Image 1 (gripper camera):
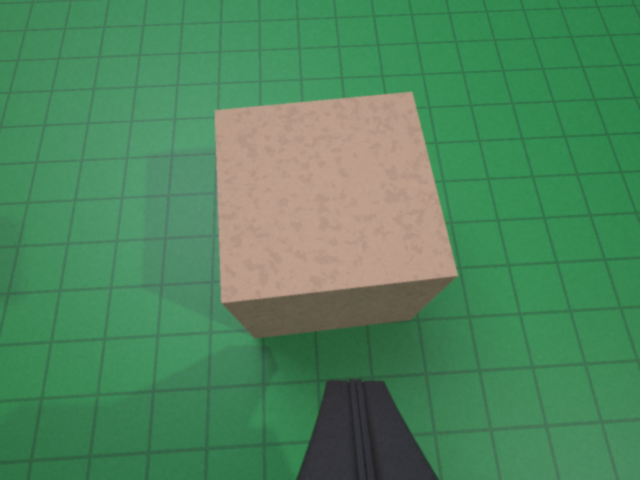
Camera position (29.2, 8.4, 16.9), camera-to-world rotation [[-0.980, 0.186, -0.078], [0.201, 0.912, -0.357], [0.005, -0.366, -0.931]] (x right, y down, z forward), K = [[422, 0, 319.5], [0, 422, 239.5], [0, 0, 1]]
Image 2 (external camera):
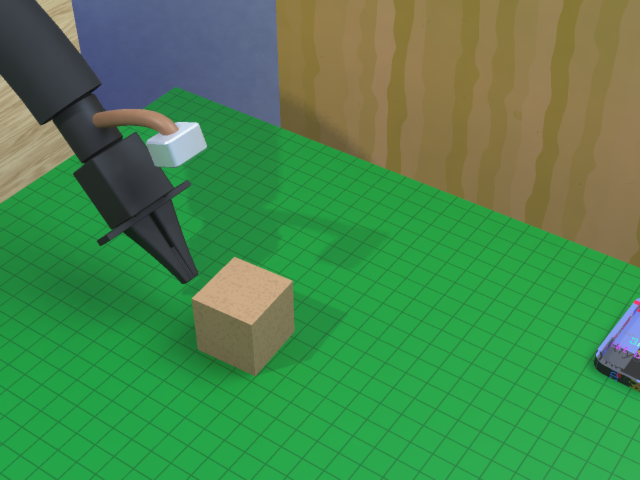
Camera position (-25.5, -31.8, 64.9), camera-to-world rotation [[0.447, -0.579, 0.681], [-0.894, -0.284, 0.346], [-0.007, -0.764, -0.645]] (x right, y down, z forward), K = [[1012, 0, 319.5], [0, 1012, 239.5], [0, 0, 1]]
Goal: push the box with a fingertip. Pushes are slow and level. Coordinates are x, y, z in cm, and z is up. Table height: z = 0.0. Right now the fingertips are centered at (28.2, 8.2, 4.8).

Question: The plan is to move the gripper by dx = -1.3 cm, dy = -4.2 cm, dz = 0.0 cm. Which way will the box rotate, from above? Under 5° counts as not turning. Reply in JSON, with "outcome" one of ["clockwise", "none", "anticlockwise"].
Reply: {"outcome": "anticlockwise"}

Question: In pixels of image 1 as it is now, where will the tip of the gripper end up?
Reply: (363, 239)

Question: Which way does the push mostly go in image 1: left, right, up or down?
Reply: up

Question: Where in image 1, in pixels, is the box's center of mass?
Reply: (325, 228)

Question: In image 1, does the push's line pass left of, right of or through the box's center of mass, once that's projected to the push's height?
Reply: Right of it
